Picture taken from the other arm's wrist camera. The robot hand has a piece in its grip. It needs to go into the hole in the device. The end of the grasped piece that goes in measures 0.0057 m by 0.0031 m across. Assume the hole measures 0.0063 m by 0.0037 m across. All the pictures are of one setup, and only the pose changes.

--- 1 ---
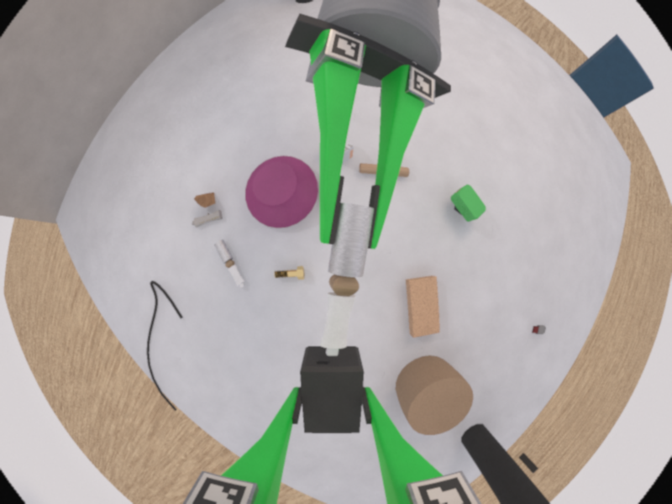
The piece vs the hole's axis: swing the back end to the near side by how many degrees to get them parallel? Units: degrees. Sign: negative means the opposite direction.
-3
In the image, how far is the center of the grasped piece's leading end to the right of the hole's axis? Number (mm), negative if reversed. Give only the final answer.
4.5
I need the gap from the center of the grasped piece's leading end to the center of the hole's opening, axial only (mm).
4.8 mm

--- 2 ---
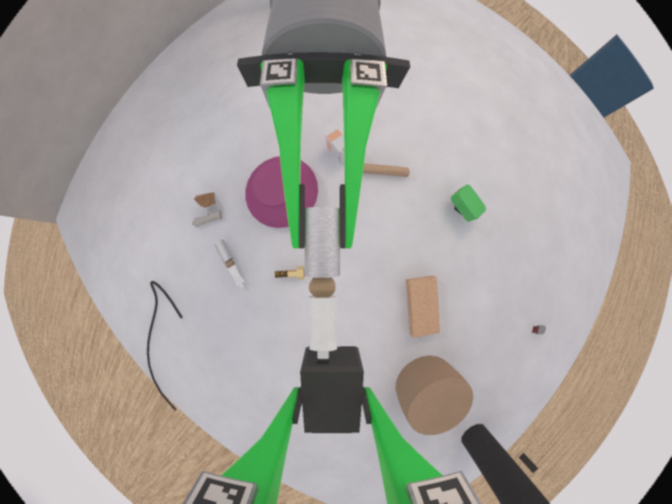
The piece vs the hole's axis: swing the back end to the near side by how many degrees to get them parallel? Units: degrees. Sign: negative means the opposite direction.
0
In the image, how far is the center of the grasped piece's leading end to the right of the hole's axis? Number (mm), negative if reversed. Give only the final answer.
0.2
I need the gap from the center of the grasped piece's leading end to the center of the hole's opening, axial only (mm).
3.0 mm

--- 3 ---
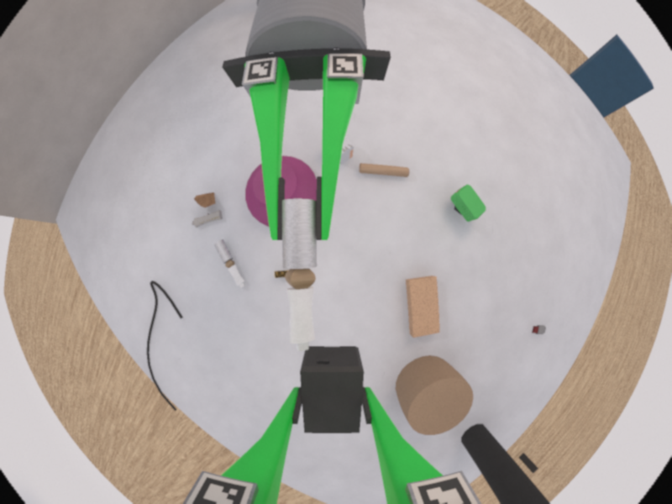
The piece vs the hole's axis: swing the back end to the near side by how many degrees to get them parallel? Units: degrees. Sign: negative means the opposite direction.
0
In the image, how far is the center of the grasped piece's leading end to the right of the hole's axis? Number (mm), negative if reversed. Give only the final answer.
-9.9
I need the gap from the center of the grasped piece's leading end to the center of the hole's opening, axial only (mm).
6.8 mm
